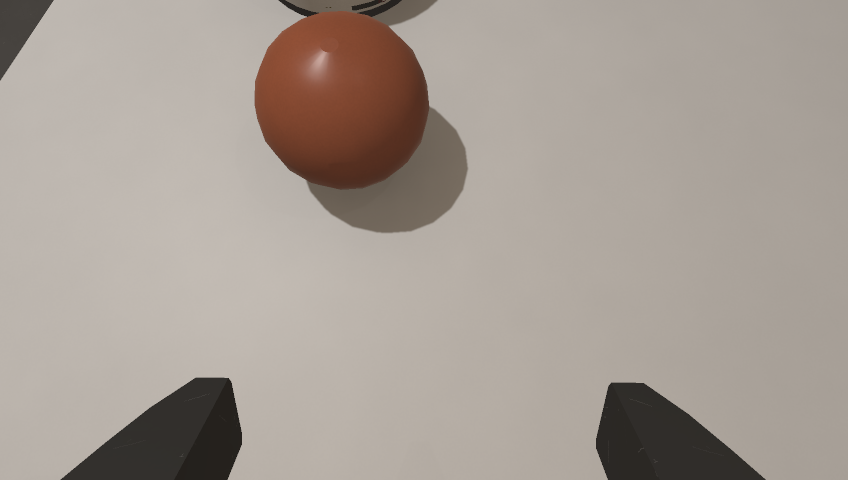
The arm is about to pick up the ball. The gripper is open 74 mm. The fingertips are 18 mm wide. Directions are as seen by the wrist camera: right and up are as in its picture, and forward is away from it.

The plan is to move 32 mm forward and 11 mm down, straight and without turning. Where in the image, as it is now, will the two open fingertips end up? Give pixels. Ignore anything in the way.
(281, 408) and (557, 412)

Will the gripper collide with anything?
No

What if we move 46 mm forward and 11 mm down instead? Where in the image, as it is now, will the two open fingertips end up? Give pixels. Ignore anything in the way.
(296, 392) and (545, 395)

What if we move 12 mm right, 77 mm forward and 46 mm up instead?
(352, 206) and (559, 209)

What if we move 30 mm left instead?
(87, 409) and (452, 413)

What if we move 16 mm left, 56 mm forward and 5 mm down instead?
(252, 365) and (486, 368)

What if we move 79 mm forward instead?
(319, 334) and (523, 337)

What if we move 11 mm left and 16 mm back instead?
(140, 440) and (573, 445)
